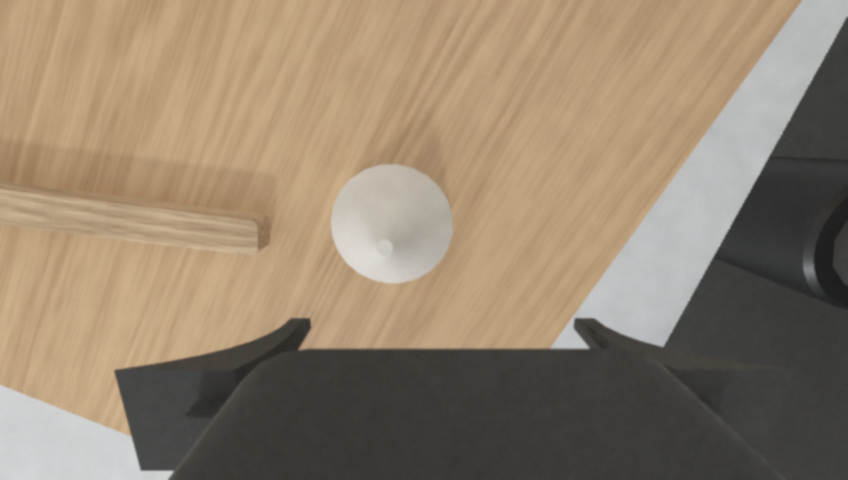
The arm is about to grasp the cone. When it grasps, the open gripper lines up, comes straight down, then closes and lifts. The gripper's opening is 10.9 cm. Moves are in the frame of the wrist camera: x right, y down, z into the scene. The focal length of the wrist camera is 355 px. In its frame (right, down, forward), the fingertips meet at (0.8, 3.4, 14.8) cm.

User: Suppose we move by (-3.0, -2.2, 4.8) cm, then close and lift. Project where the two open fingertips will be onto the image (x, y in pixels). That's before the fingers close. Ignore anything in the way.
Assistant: (284, 263) and (483, 263)

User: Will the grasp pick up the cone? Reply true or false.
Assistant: false

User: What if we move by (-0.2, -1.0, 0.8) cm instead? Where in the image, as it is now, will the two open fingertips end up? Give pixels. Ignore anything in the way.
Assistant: (311, 295) and (559, 296)

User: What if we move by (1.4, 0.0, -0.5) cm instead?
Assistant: (343, 325) and (613, 325)

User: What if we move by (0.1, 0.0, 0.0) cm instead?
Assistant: (312, 322) and (574, 322)

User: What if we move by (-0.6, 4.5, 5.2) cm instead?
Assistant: (329, 382) and (523, 381)
